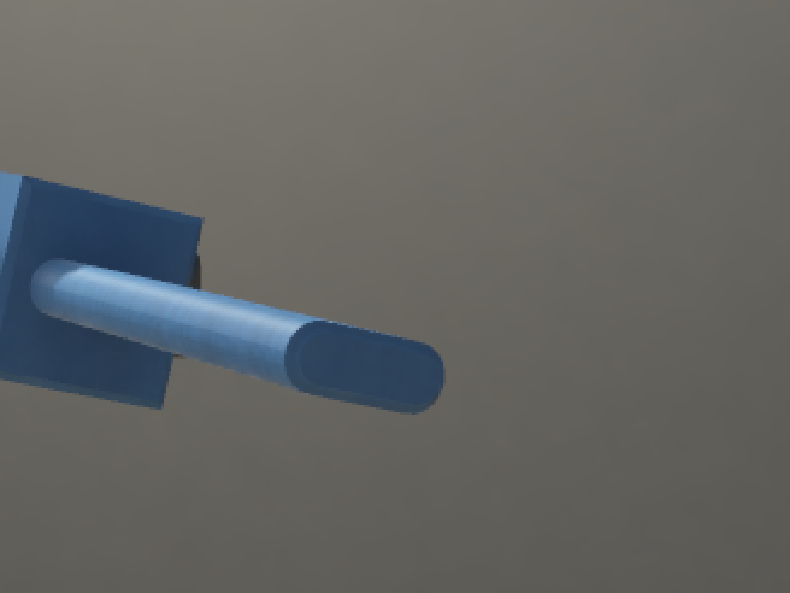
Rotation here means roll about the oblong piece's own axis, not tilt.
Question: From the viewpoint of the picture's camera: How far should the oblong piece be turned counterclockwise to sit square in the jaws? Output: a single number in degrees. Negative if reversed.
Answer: 9
